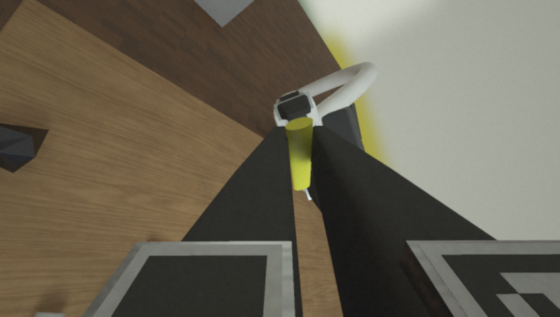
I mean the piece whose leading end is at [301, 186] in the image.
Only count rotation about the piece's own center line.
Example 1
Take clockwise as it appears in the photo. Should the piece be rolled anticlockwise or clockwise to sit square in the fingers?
clockwise
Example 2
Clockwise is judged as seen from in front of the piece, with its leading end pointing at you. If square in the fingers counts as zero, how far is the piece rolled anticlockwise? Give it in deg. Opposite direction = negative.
-15
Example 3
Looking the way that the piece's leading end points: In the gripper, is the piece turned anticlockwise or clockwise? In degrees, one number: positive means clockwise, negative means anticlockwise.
-15
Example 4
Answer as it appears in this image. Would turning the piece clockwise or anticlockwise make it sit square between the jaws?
clockwise
